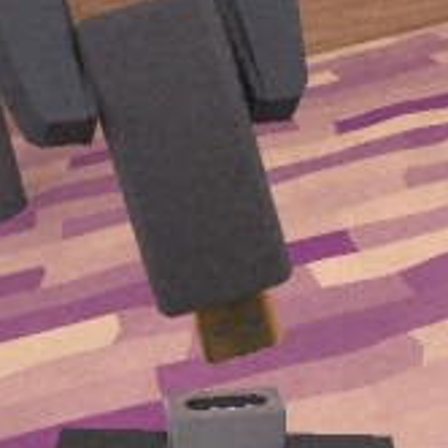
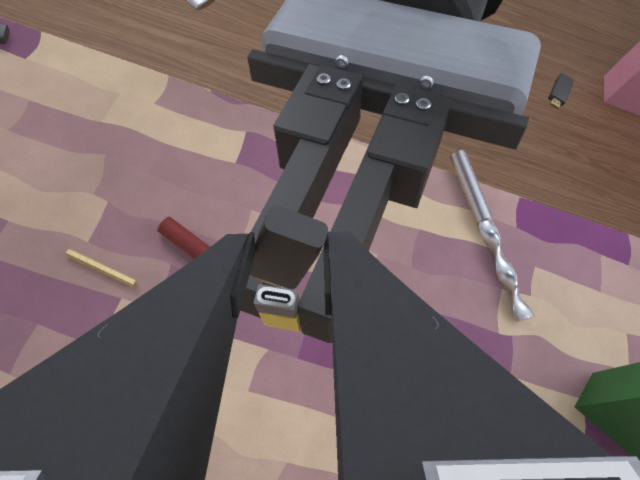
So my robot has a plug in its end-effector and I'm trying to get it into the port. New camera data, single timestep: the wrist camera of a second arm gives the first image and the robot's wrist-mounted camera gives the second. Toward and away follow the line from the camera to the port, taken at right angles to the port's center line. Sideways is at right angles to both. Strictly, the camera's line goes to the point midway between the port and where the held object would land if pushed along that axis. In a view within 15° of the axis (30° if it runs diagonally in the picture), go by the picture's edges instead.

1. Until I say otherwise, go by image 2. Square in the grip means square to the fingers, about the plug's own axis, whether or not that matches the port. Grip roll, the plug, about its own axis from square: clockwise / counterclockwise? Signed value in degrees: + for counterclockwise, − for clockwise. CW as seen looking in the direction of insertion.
-17
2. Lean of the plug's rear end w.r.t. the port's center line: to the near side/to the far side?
near side
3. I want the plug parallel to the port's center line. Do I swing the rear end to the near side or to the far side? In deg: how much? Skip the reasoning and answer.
9 degrees to the far side
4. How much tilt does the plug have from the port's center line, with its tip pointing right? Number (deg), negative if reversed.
-14
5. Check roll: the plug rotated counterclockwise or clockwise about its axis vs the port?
clockwise
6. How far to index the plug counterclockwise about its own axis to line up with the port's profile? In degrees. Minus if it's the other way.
+5
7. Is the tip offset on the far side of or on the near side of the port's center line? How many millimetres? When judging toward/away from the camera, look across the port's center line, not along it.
2.8 mm to the far side
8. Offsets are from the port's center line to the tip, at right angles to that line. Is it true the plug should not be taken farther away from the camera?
Yes
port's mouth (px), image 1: (226, 402)
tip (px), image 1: (244, 351)
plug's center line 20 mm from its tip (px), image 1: (190, 169)
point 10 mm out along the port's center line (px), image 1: (227, 310)
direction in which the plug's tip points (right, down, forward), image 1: [0.26, 0.94, 0.21]
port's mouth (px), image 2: (275, 296)
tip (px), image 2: (270, 280)
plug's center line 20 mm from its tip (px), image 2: (282, 254)
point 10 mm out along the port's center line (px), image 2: (271, 284)
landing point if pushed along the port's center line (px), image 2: (273, 288)
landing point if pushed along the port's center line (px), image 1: (243, 412)
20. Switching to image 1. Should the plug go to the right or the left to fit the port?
It should go to the left.
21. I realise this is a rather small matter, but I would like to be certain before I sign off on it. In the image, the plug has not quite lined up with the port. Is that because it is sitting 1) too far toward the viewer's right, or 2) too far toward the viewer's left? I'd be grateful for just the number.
1
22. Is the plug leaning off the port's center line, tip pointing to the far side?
yes
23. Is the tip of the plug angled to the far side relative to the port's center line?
yes
